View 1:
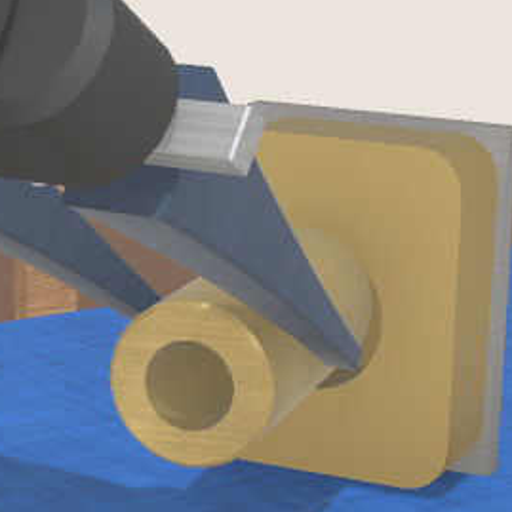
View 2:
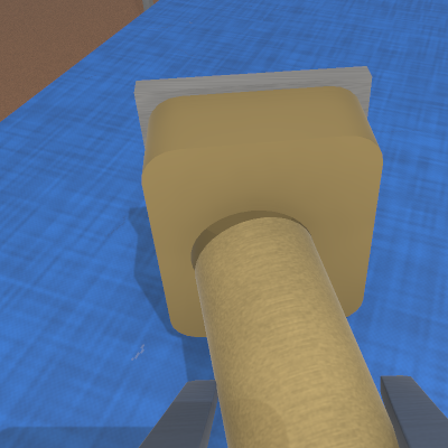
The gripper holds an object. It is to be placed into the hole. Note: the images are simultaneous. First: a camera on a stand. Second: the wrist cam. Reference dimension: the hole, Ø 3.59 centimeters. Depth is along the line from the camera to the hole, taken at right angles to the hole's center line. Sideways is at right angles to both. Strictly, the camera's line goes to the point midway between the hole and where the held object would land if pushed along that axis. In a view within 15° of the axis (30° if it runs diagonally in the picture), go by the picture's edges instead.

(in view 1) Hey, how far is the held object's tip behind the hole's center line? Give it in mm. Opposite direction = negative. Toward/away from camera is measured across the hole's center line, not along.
-2.7
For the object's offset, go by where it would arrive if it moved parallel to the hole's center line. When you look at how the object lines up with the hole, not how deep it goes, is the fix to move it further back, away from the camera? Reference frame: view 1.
Yes
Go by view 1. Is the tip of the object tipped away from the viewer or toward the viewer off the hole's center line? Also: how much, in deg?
7 deg away
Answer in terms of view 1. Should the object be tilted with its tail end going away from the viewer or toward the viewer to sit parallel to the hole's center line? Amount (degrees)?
7 deg away
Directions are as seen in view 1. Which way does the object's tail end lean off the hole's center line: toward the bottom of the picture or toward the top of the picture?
Down
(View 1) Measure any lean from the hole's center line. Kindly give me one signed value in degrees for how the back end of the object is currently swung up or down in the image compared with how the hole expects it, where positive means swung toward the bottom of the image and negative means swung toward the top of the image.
+4°
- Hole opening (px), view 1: (310,314)
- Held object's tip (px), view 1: (300,300)
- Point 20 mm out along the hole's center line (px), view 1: (273,332)
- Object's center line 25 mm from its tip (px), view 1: (268,325)
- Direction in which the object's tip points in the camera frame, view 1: [0.27, -0.31, 0.91]
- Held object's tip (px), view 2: (255,261)
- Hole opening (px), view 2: (253,254)
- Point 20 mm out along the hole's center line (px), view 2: (259,313)
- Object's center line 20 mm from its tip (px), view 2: (274,322)
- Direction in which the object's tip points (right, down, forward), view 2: [-0.29, -0.57, 0.77]
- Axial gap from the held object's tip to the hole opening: 6.6 mm
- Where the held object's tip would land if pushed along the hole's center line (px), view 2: (253,243)
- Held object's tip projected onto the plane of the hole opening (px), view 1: (312,294)
